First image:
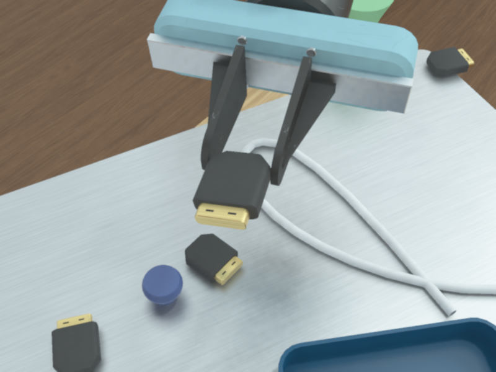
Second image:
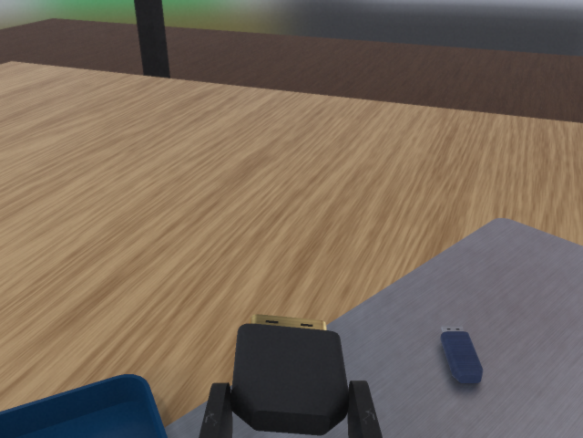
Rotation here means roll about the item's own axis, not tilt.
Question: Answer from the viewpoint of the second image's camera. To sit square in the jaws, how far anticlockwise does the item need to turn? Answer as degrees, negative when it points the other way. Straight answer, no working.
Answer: +8
